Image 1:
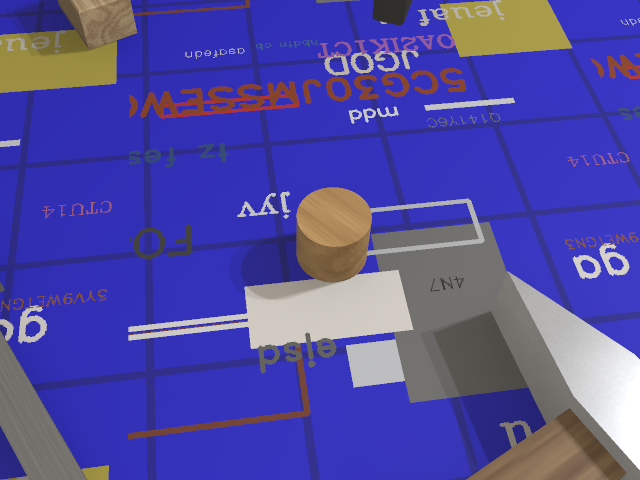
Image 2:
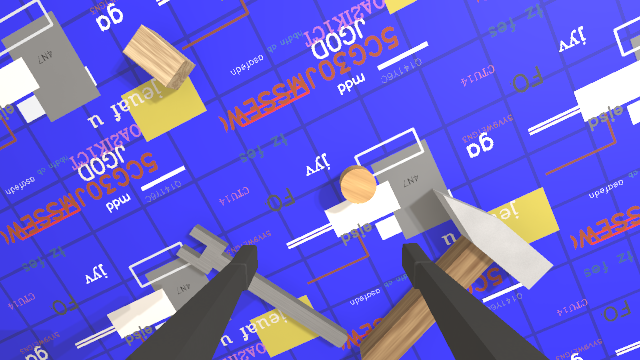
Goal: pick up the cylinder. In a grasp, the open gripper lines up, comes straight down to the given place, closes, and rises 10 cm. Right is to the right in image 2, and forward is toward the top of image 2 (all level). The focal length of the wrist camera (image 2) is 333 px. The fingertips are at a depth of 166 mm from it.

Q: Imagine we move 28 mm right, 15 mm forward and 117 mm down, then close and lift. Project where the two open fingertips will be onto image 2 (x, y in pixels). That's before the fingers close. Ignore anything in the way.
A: (318, 185) and (404, 183)

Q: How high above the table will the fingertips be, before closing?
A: 17 mm

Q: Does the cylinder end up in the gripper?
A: Yes.

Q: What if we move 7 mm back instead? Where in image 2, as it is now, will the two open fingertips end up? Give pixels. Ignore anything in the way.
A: (258, 270) and (401, 268)

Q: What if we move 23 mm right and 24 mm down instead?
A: (306, 240) and (433, 238)
